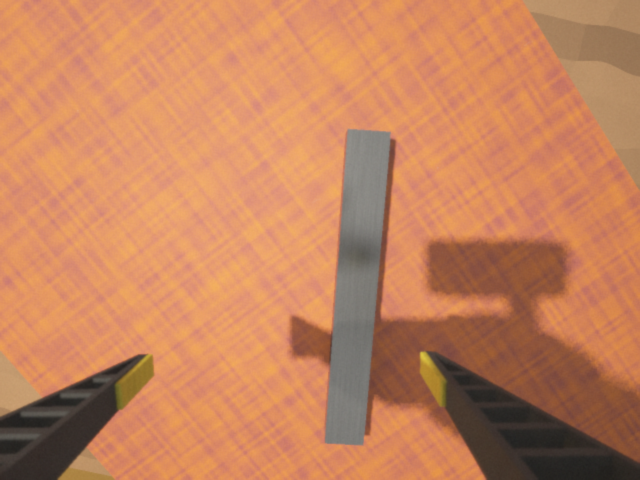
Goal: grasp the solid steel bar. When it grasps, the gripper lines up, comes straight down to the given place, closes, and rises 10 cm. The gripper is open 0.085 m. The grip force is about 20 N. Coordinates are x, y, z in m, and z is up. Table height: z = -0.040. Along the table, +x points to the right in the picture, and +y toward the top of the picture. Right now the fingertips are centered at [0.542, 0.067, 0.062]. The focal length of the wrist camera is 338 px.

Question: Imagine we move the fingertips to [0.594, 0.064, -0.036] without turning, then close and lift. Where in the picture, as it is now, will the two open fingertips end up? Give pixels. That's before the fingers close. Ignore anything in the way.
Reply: [316, 291] and [455, 290]

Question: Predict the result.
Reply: It's held firmly, and lifts cleanly.
